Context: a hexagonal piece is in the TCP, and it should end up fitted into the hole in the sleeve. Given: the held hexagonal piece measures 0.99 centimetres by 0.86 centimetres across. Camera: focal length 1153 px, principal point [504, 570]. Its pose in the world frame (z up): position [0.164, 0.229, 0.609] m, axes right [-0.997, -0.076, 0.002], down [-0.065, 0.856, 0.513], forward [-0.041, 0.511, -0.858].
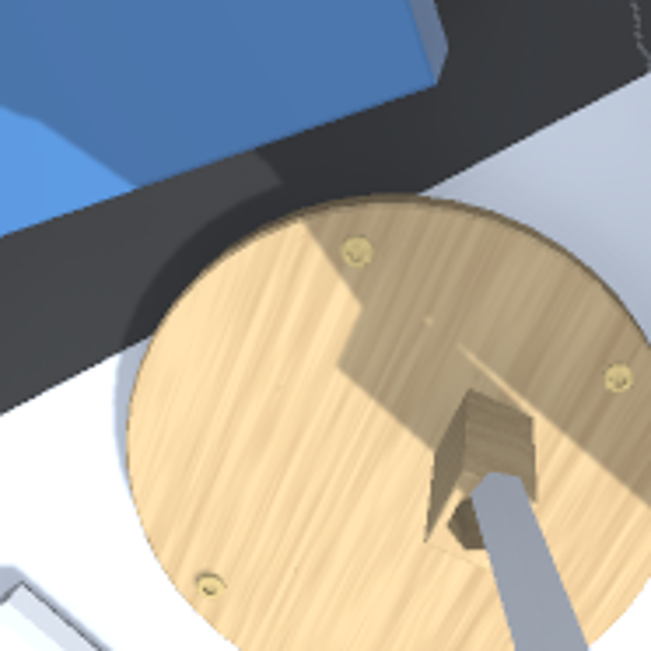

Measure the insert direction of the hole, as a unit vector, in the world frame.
[0.00, 0.00, -1.00]
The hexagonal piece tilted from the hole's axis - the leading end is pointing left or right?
Left
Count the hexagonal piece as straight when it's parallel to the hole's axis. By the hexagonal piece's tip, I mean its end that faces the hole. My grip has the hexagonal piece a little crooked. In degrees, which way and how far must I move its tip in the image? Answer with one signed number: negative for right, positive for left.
-7°
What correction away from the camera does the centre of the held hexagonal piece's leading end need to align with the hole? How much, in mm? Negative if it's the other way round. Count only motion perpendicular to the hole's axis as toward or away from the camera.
5.5
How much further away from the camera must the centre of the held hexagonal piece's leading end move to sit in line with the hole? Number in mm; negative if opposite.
5.5
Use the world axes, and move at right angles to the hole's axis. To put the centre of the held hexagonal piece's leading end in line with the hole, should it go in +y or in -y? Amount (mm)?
+y, 5.6 mm
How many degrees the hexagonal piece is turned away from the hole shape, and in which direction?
17° clockwise
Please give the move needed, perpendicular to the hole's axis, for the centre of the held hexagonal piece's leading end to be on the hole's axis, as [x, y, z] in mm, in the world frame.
[2.7, 5.6, 0.0]
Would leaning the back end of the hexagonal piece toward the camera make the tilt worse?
Yes
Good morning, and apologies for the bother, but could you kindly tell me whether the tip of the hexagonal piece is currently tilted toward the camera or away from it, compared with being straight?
Away
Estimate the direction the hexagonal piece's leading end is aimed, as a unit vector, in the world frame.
[0.13, 0.10, -0.99]
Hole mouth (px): [480, 524]
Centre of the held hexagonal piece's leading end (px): [499, 498]
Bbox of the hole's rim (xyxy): [448, 497, 512, 550]
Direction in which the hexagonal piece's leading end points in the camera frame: [-0.13, -0.43, 0.89]
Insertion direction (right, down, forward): [0.00, -0.51, 0.86]
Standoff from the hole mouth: 0.9 mm
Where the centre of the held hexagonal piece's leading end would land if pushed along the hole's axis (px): [499, 495]
